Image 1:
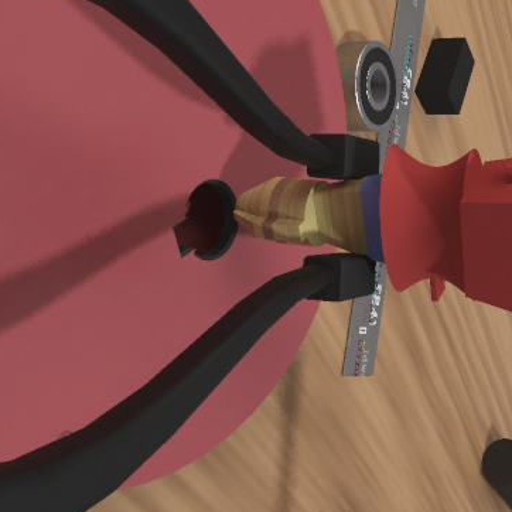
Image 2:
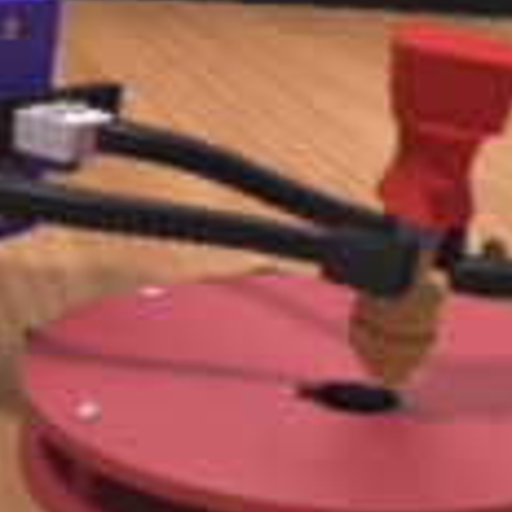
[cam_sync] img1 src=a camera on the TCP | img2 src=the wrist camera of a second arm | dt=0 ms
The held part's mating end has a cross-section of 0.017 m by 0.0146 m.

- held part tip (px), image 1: [243, 206]
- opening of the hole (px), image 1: [212, 219]
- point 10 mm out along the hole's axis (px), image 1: [248, 222]
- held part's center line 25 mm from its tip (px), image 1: [344, 215]
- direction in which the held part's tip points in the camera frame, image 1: [-0.95, -0.07, 0.30]
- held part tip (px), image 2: [388, 378]
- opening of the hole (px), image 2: [355, 396]
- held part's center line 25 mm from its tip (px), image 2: [412, 260]
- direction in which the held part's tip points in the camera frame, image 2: [-0.21, 0.91, 0.35]
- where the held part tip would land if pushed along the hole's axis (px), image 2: [386, 398]
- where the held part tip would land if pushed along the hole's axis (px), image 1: [229, 205]
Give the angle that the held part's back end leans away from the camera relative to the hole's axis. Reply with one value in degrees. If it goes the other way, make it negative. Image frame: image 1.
6
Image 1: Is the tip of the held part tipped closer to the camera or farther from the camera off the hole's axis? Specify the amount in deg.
6° closer
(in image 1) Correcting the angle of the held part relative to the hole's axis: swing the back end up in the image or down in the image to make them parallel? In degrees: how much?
1° up
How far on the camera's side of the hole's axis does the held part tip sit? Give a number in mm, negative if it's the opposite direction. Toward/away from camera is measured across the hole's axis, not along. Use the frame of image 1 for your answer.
-5
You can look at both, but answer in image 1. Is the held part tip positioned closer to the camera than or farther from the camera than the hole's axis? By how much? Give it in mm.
5 mm farther
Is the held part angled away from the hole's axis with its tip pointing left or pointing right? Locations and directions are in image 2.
left
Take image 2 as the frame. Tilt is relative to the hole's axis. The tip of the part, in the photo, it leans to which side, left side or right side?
left
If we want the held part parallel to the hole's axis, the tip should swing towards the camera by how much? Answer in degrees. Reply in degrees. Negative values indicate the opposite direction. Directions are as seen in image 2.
4
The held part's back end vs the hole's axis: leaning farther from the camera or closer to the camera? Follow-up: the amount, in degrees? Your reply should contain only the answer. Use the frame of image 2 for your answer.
4° closer
